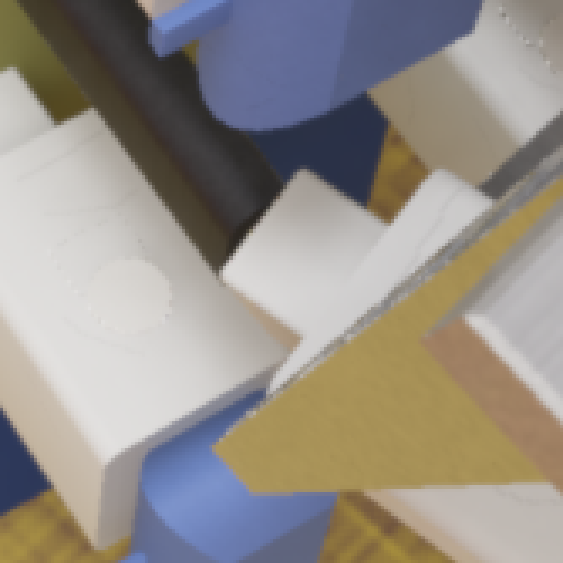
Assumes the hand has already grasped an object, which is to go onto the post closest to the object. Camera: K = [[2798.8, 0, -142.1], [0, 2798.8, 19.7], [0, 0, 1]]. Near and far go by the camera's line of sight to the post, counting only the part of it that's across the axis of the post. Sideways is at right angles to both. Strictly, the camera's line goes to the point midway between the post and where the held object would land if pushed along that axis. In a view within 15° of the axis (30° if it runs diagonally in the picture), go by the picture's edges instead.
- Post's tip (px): (259, 242)
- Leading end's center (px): (286, 253)
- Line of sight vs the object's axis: 68°
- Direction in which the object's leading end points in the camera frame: [-0.69, -0.50, 0.53]
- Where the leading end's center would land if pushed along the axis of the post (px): (263, 222)
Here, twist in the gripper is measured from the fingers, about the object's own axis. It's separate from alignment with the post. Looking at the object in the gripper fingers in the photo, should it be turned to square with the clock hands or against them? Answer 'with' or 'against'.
with
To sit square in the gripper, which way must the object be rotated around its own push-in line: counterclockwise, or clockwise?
It must be rotated clockwise, by 21 degrees.
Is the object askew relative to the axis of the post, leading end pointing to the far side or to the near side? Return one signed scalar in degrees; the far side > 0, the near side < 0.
4
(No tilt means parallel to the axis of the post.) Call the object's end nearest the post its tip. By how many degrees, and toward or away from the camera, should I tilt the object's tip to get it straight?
4 degrees, toward the camera.
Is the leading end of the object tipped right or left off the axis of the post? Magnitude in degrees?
Left, 17°
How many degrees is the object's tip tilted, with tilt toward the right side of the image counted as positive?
-17°
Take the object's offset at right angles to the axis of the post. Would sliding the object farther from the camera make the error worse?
No
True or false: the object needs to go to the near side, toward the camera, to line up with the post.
False
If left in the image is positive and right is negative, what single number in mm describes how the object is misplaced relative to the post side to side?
-1 mm
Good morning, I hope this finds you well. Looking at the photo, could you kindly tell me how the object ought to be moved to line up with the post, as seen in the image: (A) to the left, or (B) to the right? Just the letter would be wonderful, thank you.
A
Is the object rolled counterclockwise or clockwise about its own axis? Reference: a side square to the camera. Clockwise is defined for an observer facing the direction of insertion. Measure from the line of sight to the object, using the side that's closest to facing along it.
Clockwise
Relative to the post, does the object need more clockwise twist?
Yes.
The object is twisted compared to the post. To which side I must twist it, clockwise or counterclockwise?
Clockwise
